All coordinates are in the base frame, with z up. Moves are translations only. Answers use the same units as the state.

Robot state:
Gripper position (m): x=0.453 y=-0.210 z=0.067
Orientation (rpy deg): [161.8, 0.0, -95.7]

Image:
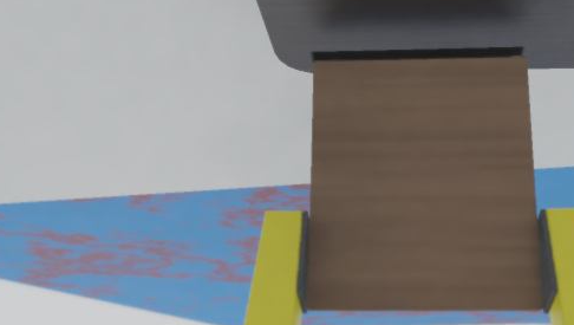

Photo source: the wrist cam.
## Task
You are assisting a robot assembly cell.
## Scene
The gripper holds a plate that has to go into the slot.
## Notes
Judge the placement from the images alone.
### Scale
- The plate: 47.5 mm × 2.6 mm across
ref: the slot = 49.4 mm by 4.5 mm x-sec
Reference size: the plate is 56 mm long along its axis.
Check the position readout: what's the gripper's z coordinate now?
0.067 m
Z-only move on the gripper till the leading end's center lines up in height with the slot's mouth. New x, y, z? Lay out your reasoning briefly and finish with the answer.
Now at x=0.453 y=-0.210 z=0.067
Move by x=0.000 y=0.000 z=-0.005
x: 0.453 + 0.000 = 0.453
y: -0.210 + 0.000 = -0.210
z: 0.067 - 0.005 = 0.062
Final answer: x=0.453 y=-0.210 z=0.062
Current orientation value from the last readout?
[161.8, 0.0, -95.7]
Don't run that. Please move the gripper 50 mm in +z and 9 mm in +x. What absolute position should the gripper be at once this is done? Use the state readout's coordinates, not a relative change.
x=0.462 y=-0.210 z=0.117
